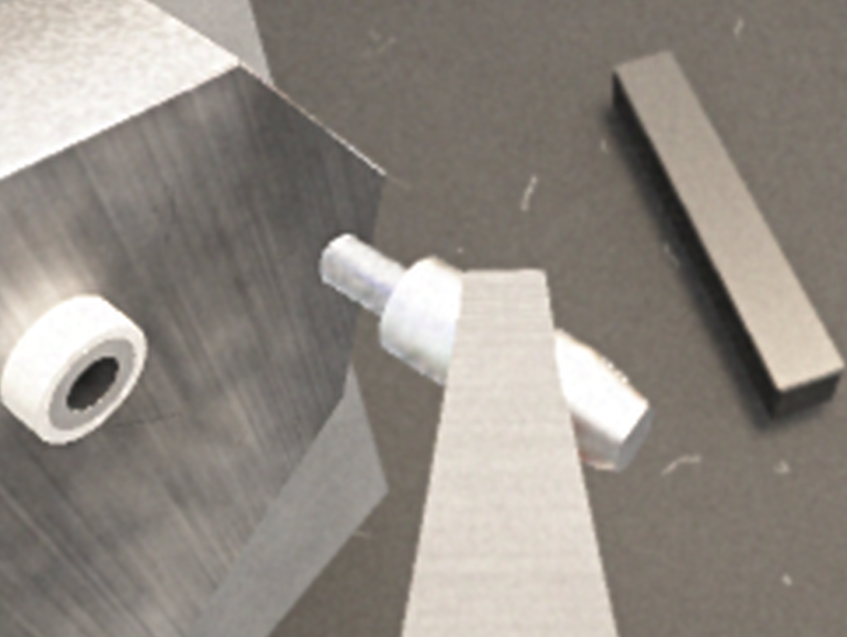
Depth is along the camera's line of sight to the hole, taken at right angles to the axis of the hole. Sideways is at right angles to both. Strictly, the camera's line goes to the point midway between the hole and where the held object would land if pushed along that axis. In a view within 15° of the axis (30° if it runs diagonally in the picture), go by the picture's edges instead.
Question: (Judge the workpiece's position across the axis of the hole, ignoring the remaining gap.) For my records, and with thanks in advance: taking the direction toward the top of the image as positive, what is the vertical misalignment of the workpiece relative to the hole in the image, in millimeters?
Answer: +24.0 mm
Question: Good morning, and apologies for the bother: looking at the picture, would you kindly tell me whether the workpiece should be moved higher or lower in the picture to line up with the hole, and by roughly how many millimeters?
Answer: Lower, by 24.0 mm
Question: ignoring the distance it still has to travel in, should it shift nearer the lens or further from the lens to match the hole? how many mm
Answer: nearer the lens, 11.1 mm
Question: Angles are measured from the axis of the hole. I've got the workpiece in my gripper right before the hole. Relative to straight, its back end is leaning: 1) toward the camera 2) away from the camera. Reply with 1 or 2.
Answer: 1
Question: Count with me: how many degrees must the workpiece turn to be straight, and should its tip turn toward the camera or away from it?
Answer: 4 degrees, toward the camera.
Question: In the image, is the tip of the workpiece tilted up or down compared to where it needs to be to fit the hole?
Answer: down
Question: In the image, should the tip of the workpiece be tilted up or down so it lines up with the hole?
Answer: up
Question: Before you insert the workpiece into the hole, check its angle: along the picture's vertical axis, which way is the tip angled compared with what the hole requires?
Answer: Down
